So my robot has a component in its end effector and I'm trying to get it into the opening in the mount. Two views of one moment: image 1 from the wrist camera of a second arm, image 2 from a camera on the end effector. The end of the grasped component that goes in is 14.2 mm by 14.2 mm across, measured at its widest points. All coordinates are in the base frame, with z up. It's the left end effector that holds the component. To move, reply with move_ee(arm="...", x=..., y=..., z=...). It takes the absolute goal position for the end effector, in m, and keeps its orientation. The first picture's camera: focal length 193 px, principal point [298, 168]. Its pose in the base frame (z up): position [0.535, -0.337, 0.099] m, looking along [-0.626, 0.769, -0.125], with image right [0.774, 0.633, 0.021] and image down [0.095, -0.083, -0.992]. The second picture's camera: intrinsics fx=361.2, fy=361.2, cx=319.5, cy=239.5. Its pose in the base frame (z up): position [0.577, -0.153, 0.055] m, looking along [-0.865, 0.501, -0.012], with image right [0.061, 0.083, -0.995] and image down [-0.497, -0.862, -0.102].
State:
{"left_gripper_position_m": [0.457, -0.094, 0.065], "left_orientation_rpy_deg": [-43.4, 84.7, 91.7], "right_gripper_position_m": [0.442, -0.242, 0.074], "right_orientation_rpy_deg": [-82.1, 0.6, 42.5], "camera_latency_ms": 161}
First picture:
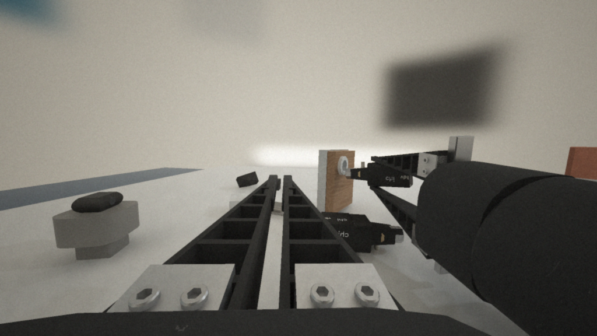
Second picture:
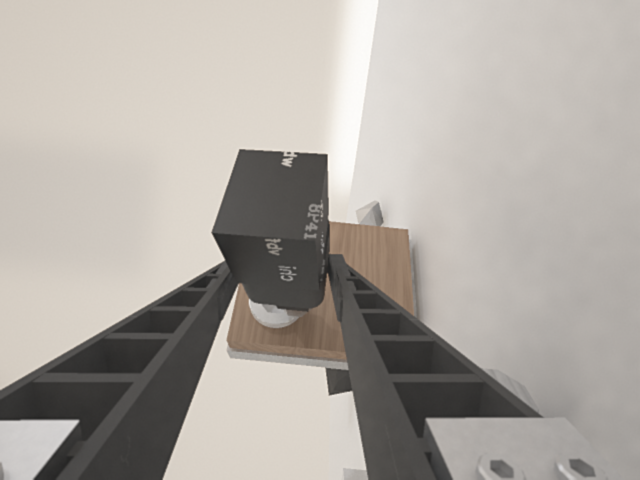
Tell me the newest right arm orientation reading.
[-82.1, 0.6, 42.5]
